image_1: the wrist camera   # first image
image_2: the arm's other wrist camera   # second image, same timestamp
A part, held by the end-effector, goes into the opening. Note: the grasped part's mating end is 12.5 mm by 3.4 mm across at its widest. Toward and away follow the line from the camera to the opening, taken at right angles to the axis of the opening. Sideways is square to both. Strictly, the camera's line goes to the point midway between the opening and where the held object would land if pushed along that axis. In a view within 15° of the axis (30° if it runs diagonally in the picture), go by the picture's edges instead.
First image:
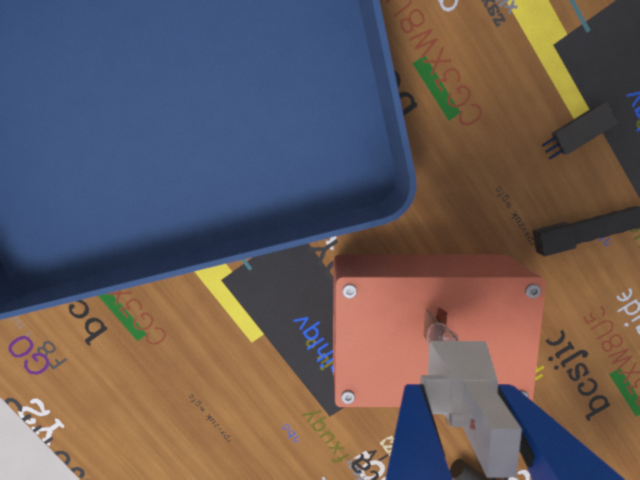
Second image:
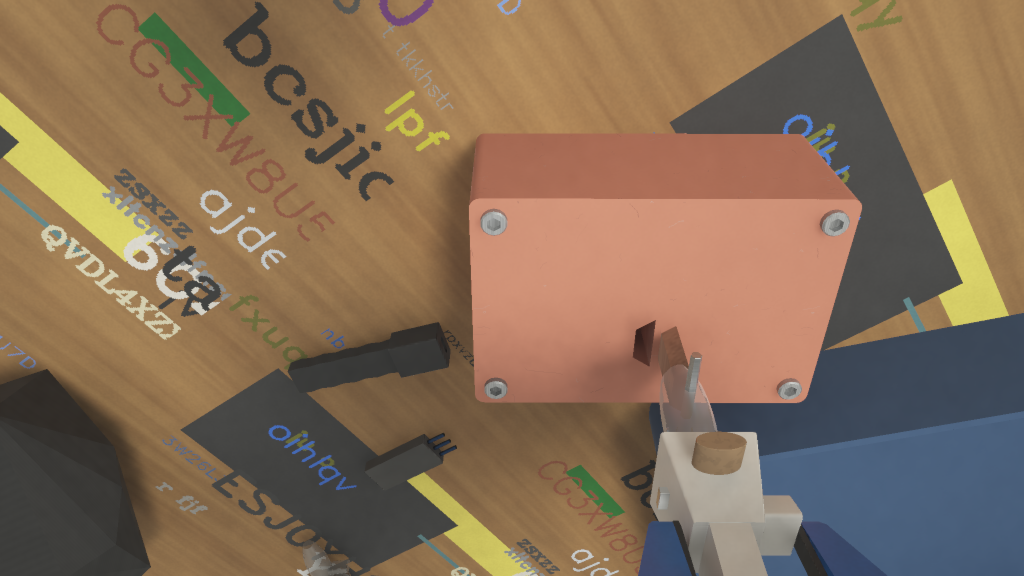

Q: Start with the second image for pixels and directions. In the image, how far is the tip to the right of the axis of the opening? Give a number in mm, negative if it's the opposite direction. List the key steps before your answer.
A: Tip at (666, 345), opening at (643, 343)
Gap along the axis ≈ 0.2 mm
Pushed straight in, it lands at (665, 345)
Its miss has a component of 21.5 px to the right
Scale that way ≈ 4.08 px/mm
Offset = 21.5 / 4.08 = 5.3 mm
Answer: 5.3

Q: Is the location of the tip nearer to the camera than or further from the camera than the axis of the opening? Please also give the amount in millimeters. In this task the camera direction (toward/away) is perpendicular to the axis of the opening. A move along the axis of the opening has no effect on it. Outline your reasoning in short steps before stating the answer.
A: The second image: tip at (666, 345), opening at (643, 343)
The first image: tip at (428, 321), opening at (441, 322)
Let g be the gap along the axis, d the offset away from the second image's camera, and s the offset to the right in the second image
s ≈ 5.3 mm
In the second image it looks 1.6 mm out along the axis: 0.63 g + 0.78 d - 0.02 s = 1.6
In the first image it looks -3.0 mm out along the axis: 0.45 g - 0.86 d - 0.25 s = -3.0
Solving: g = 0.2 mm, d = 2.0 mm
Answer: Further, 2.0 mm

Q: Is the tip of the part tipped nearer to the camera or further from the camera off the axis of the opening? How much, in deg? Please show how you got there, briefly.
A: Tip at (666, 345)
50 mm back along its center line: (711, 505)
If it were straight, that would be at (710, 505)
The difference has a component of 0.4 px nearer to the camera
At about 3.43 px/mm, that's 0.4 / 3.43 = 0.1 mm
Its back end leans asin(0.1 / 50) = 0° that way
Answer: 0°
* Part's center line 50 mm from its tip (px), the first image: (464, 384)
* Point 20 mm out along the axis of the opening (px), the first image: (454, 342)
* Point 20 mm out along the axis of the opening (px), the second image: (656, 398)
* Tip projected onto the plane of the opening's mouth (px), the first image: (428, 321)
